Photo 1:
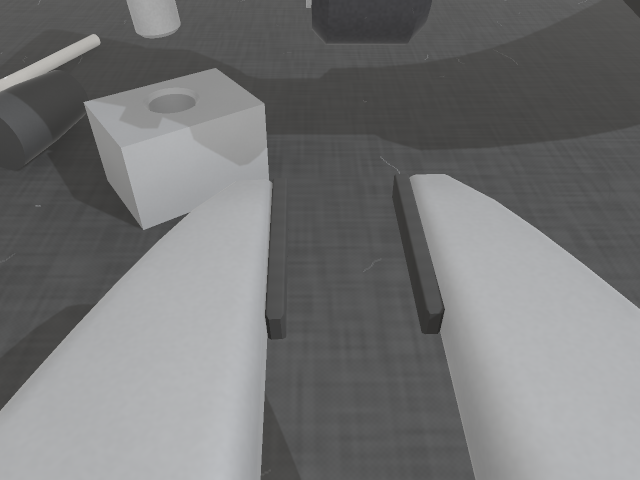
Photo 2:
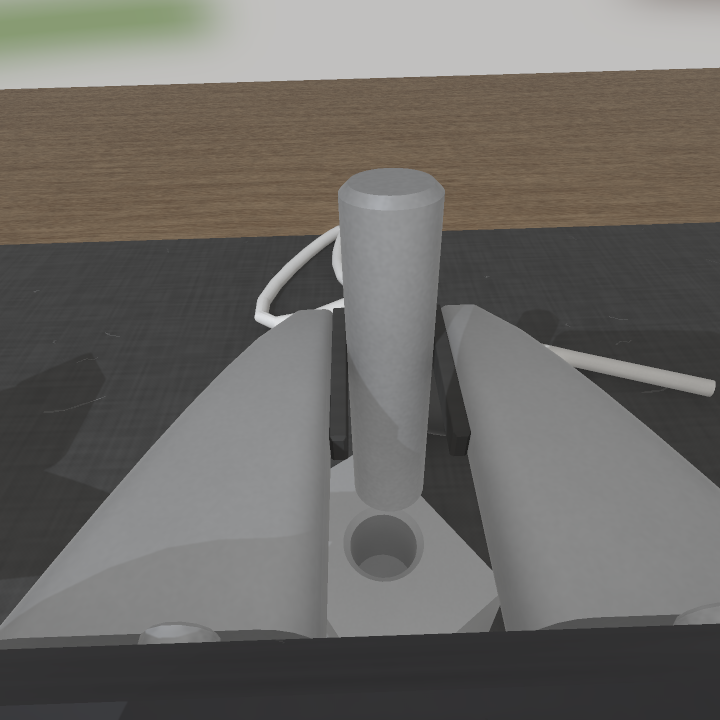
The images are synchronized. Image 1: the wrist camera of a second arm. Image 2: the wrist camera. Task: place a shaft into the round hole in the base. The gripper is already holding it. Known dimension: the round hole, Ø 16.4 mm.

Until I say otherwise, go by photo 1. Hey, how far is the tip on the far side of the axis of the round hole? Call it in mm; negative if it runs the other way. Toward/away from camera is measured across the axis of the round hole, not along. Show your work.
Photo 1: tip at (159, 31), round hole at (171, 100)
Photo 2: tip at (388, 486), round hole at (383, 541)
Let g be the gap along the axis, d the offset away from photo 1's camera, and s the offset to the right in photo 1
s ≈ 0.2 mm
In photo 1 it looks 21.5 mm out along the axis: 0.9 g + 0.43 d = 21.5
In photo 2 it looks 0.9 mm across the axis (right is positive): 0.94 d + 0.34 s = 0.9
Solving: g = 23.5 mm, d = 0.9 mm
So: 0.9
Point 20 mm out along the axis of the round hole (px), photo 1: (160, 42)
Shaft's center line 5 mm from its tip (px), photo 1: (155, 15)
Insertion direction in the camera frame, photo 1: [-0.01, 0.75, 0.66]
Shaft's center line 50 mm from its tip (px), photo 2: (390, 272)
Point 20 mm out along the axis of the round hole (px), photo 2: (384, 495)
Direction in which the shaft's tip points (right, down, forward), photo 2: [0.03, 0.79, 0.61]
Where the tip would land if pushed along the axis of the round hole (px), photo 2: (387, 541)
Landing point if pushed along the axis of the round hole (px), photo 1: (171, 98)
